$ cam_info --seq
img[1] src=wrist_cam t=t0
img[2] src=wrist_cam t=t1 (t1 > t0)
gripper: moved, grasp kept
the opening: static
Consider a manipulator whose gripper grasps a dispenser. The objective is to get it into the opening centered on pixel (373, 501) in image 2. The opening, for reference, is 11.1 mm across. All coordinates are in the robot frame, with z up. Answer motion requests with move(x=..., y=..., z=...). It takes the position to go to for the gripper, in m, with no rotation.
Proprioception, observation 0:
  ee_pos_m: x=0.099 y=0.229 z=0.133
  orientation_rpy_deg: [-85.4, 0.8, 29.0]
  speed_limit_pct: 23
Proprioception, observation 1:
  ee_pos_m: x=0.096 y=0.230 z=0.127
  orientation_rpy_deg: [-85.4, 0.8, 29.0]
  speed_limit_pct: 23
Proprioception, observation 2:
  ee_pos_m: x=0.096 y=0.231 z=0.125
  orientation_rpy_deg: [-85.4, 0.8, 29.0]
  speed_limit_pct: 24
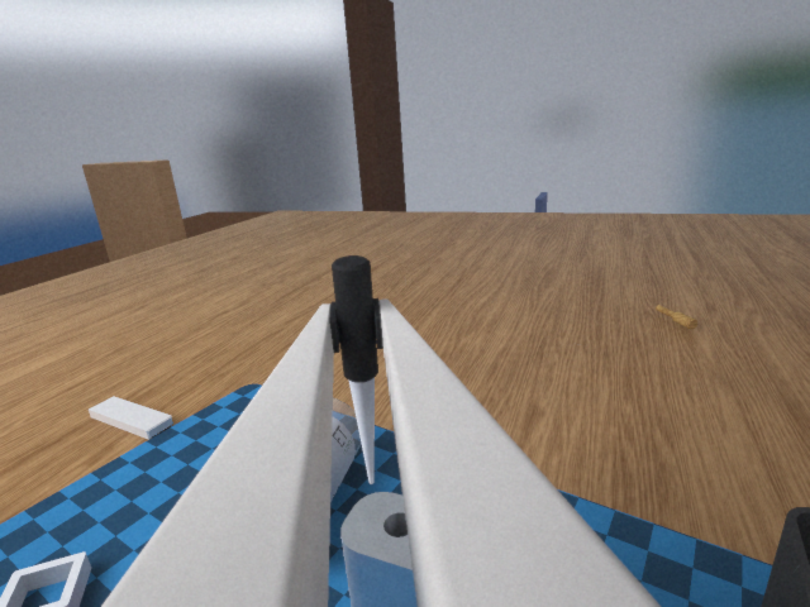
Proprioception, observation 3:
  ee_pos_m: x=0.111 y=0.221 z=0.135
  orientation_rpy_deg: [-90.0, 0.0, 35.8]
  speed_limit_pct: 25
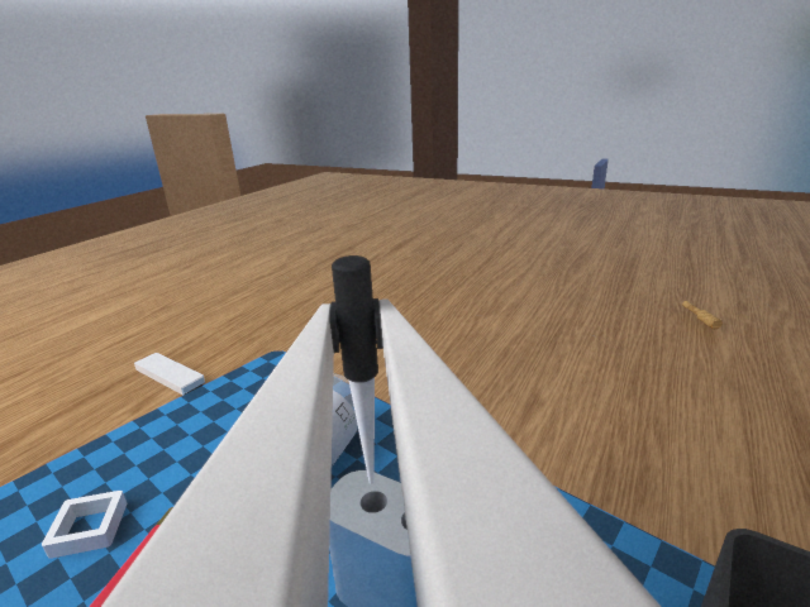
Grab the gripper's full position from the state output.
x=0.111 y=0.221 z=0.135

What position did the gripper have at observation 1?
x=0.096 y=0.230 z=0.127

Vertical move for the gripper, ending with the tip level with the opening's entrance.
move(x=0.111, y=0.221, z=0.119)
